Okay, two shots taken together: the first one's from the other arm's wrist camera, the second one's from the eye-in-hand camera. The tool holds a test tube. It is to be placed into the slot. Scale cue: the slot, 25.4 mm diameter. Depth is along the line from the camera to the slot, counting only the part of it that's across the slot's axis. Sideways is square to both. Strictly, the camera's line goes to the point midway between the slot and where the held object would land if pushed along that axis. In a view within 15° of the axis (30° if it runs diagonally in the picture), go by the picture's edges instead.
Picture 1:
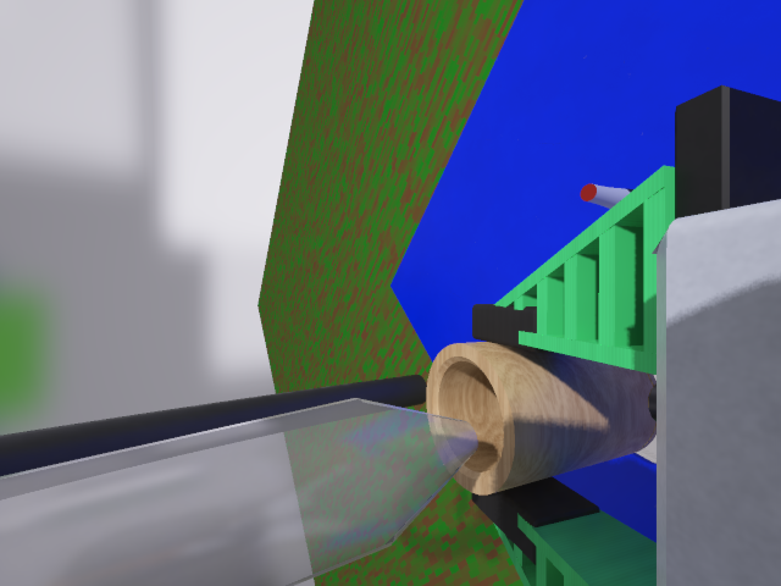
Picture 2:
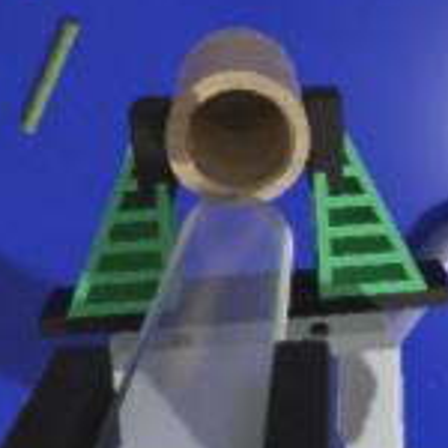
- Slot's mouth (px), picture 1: (462, 415)
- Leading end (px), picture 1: (468, 436)
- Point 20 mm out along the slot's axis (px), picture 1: (386, 427)
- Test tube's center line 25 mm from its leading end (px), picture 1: (346, 473)
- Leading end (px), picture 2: (245, 205)
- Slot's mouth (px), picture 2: (238, 141)
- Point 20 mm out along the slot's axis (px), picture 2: (238, 171)
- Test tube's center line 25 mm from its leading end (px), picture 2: (234, 253)
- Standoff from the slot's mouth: 8.3 mm
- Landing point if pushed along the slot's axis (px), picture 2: (245, 191)
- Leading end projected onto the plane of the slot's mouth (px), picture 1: (501, 430)
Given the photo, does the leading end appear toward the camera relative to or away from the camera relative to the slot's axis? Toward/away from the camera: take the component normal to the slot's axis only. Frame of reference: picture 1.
Toward
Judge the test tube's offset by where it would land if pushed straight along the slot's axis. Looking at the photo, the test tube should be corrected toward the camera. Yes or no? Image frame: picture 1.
No
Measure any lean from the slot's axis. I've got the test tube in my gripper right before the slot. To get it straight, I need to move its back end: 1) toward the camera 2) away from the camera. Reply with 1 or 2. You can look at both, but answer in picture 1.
1
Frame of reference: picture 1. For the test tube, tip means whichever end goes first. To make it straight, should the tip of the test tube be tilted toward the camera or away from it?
The tip should be tilted 3.2° away from the camera.
